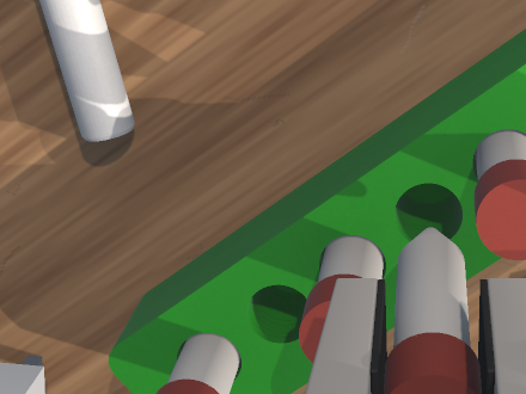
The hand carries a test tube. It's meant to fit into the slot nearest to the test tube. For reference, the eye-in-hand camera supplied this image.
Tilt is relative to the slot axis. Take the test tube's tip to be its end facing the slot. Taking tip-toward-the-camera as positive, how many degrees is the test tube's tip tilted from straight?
7 degrees
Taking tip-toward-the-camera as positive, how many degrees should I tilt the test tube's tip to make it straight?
-7 degrees
